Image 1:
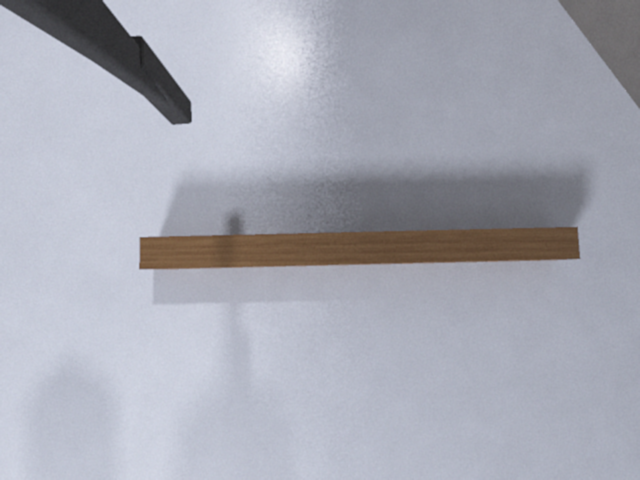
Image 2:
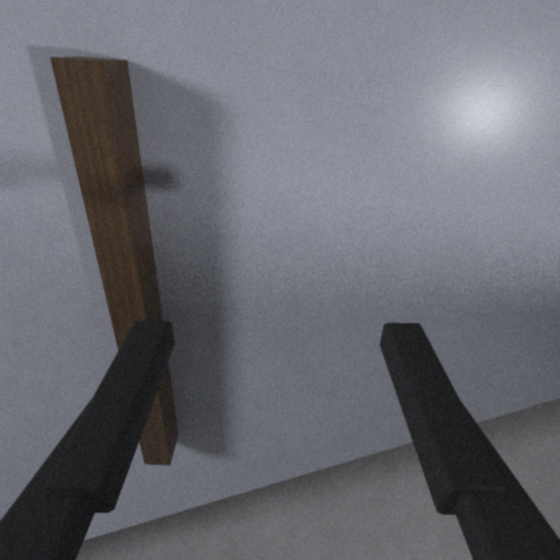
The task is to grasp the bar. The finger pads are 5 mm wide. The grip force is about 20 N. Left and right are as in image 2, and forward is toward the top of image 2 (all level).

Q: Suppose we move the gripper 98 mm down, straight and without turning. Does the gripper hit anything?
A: No

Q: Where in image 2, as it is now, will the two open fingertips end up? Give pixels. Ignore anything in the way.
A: [223, 202] and [333, 203]

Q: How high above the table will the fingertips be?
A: 18 mm

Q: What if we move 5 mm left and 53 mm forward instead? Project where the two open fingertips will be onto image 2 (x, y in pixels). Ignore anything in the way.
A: [101, 111] and [395, 114]
